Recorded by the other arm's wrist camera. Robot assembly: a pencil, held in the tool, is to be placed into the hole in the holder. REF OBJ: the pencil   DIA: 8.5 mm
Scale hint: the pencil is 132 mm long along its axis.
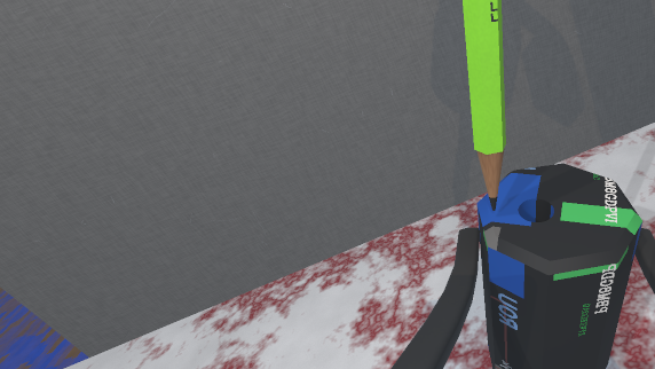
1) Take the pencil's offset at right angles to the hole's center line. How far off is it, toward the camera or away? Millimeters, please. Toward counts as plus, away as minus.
+2.7 mm
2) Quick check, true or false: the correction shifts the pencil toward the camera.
False
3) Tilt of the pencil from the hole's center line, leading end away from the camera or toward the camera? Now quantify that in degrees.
Toward, 4.5 degrees
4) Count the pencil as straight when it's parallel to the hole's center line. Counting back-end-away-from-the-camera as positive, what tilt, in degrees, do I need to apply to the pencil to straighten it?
-4.5 degrees
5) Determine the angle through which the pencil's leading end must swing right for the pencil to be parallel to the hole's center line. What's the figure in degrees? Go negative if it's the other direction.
-0.8
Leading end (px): (493, 209)
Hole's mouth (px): (536, 210)
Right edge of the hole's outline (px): (554, 210)
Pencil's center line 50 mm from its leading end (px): (483, 24)
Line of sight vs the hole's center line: 48.7 degrees
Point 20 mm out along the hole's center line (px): (538, 152)
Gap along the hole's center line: 2.5 mm
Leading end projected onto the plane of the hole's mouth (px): (494, 216)
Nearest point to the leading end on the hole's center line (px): (536, 203)
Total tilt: 4.6 degrees
